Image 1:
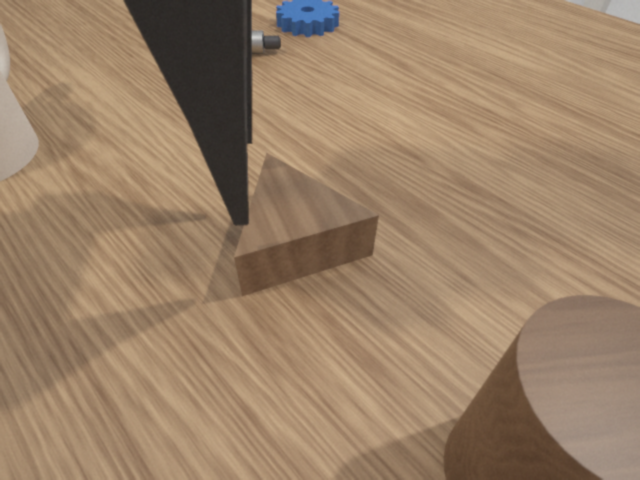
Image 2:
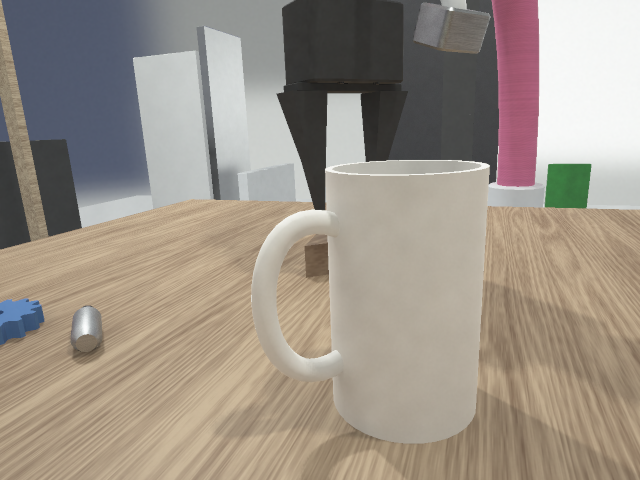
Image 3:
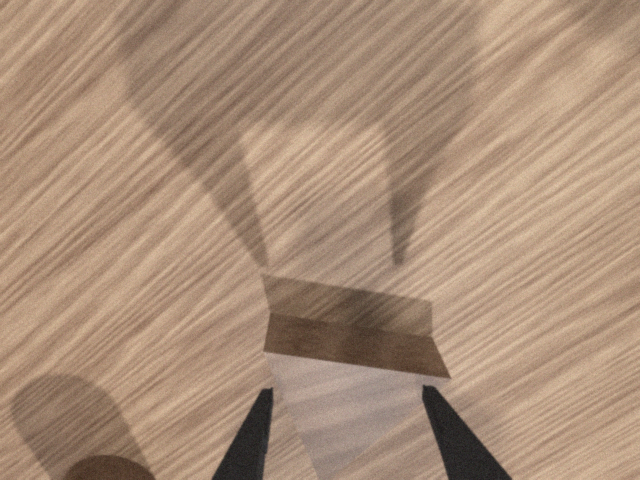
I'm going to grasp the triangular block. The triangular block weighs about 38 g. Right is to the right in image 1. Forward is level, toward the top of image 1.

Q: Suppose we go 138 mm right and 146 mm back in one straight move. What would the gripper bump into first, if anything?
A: The wooden cylinder
